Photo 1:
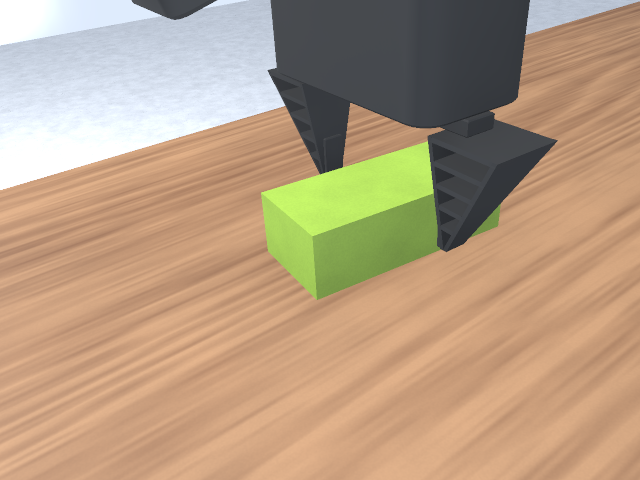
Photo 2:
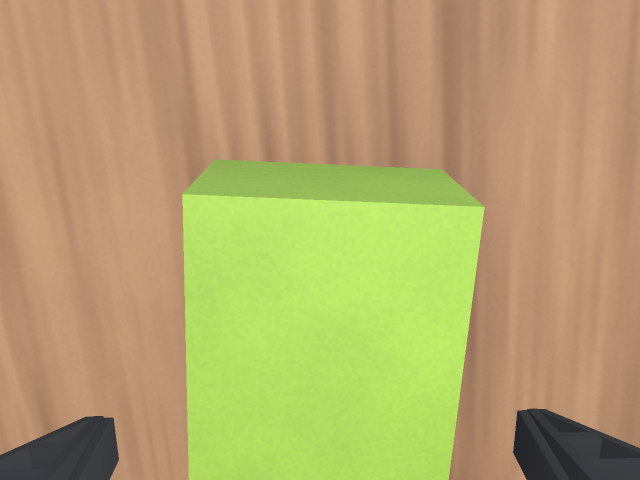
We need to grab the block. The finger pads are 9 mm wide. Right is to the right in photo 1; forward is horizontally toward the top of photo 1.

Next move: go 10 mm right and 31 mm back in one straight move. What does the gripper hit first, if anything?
The block
